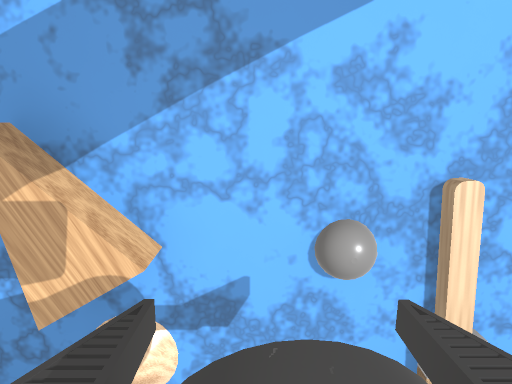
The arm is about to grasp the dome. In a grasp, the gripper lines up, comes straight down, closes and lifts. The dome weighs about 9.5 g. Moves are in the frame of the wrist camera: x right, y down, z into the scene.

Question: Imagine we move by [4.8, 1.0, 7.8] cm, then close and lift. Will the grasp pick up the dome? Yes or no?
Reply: No
